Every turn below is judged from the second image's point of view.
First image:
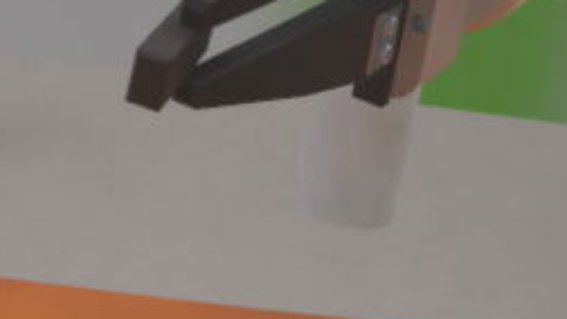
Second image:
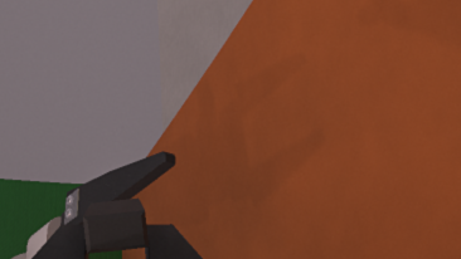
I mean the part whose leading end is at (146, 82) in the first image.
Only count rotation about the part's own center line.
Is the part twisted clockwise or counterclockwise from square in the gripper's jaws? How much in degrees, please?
6° counterclockwise
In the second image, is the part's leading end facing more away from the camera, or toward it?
away
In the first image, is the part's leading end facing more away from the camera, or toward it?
toward
